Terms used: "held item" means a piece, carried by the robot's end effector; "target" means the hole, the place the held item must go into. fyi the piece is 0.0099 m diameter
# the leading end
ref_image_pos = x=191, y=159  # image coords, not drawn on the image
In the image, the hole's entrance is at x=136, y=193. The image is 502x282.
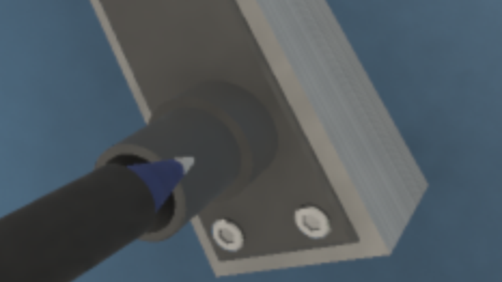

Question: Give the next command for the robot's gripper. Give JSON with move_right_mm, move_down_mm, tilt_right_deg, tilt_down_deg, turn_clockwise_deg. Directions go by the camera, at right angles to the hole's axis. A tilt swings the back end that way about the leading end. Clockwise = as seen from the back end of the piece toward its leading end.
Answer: {"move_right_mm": -12.0, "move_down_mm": 10.9, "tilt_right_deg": 4, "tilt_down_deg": 0, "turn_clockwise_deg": 0}
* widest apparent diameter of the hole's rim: 88 px
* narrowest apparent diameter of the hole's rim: 65 px
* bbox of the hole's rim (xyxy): [100, 153, 175, 233]
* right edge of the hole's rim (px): x=175, y=204
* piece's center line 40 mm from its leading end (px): x=57, y=237
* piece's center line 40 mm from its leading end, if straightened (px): x=78, y=243
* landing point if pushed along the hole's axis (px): x=206, y=148
